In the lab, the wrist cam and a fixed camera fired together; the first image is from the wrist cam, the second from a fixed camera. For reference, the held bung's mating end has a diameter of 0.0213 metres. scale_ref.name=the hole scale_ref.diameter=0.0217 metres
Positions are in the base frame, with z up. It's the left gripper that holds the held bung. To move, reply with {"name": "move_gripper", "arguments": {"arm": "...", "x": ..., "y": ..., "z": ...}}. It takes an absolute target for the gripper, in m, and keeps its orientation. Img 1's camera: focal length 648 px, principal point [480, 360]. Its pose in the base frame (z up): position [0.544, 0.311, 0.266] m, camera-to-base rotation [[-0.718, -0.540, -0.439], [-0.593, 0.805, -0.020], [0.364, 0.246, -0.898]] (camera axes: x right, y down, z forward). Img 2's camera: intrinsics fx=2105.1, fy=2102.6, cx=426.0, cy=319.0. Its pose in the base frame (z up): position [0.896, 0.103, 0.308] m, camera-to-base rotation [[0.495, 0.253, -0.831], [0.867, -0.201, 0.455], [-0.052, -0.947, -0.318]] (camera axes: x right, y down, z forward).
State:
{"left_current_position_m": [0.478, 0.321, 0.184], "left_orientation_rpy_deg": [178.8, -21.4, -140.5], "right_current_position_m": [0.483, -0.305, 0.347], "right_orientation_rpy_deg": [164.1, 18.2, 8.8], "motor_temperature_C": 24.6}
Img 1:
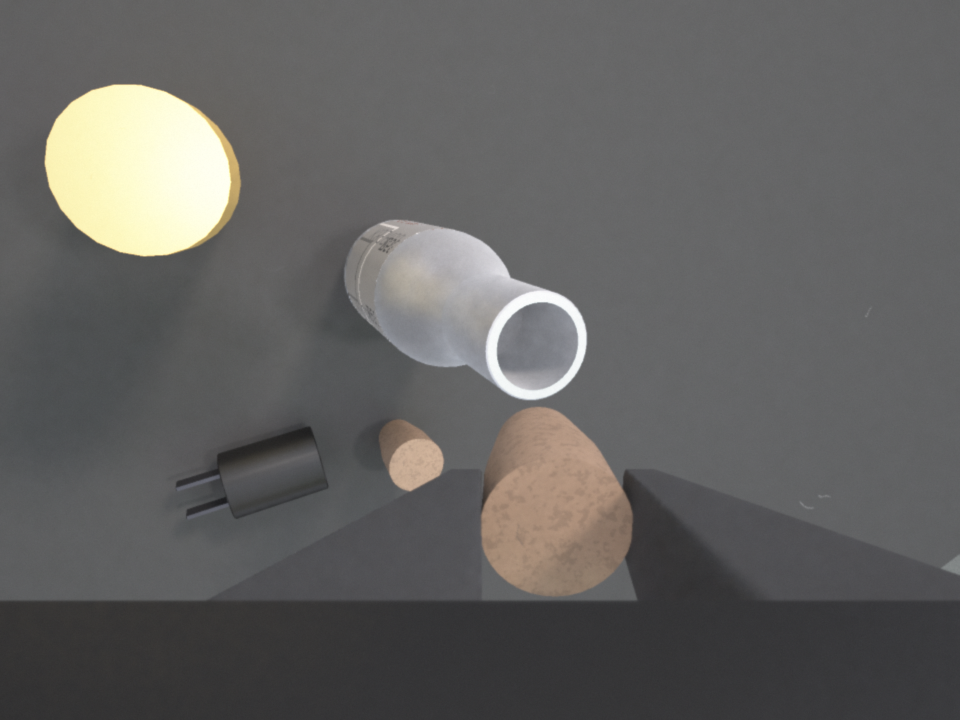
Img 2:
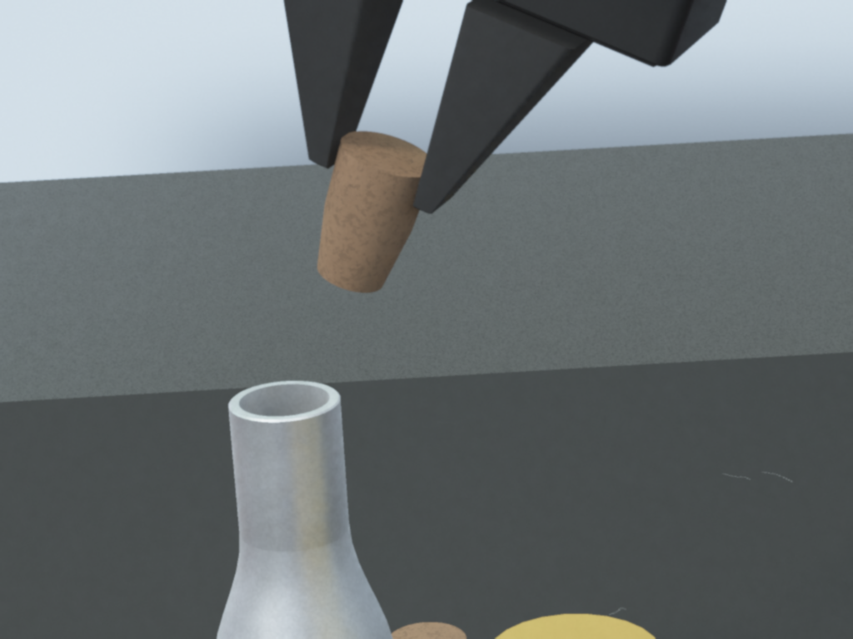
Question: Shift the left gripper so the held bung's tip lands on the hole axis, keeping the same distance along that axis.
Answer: {"name": "move_gripper", "arguments": {"arm": "left", "x": 0.475, "y": 0.303, "z": 0.184}}

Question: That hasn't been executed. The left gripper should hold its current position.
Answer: {"name": "move_gripper", "arguments": {"arm": "left", "x": 0.478, "y": 0.321, "z": 0.184}}
